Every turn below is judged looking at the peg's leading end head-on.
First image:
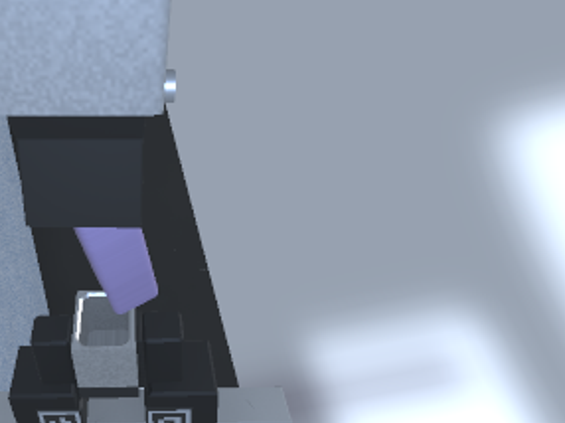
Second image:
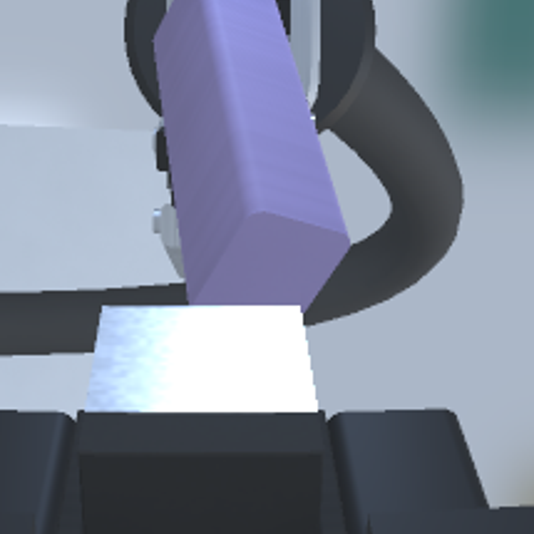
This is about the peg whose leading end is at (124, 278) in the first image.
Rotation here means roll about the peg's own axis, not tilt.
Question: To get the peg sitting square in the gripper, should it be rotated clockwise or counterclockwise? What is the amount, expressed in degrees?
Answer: 21° counterclockwise

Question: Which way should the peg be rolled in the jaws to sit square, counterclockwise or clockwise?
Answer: Counterclockwise
